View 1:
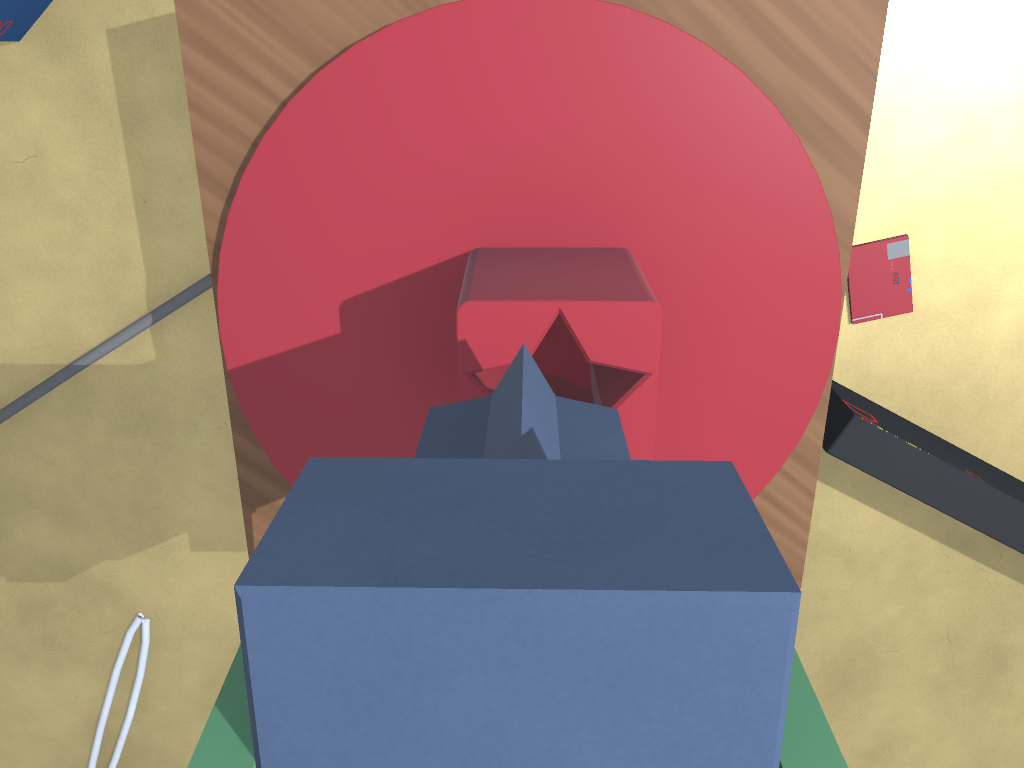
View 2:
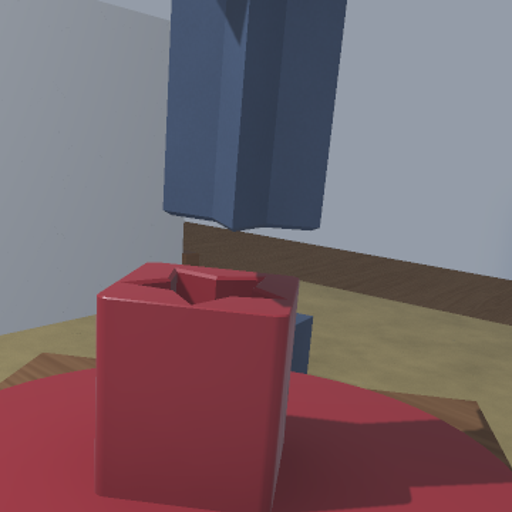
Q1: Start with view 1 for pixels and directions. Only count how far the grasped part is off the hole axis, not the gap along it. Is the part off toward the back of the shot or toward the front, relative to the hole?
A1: Toward the front

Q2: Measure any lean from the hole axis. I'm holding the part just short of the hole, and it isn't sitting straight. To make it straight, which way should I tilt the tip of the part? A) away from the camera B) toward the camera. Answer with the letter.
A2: B

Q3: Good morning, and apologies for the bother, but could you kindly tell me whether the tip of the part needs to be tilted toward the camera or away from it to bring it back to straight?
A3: Toward

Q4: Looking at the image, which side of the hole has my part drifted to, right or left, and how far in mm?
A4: Left, 9 mm
